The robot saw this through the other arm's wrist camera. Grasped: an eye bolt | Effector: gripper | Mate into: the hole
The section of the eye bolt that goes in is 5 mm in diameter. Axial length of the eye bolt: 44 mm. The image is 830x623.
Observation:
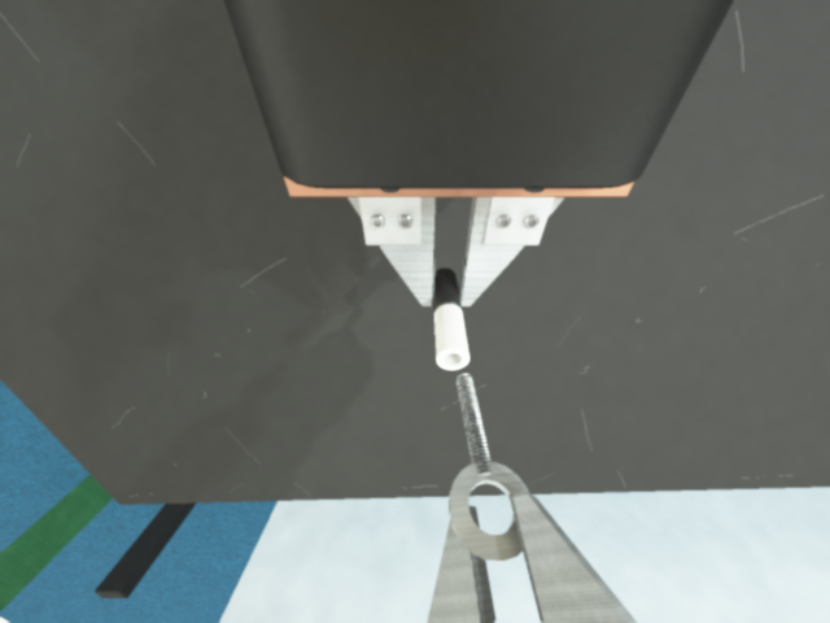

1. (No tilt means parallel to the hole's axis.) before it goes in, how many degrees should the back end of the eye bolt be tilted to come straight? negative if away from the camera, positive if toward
+7°
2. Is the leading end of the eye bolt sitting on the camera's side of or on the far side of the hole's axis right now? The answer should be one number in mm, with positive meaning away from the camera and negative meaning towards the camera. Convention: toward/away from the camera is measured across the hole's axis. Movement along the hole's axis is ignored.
+6
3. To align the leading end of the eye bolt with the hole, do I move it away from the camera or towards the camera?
towards
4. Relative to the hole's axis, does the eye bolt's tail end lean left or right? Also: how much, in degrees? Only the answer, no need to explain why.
right, 4°
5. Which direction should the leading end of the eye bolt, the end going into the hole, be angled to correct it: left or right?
right
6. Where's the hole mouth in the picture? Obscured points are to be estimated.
(452,359)
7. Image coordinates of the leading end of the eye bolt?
(463,377)
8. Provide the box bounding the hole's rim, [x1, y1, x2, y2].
[443, 352, 462, 365]
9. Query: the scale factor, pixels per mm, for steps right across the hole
3.3
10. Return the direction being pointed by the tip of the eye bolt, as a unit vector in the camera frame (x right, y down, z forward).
[-0.08, -0.73, 0.67]
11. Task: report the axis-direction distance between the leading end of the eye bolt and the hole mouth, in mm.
3 mm
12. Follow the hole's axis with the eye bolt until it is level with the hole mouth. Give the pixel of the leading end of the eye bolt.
(462,370)
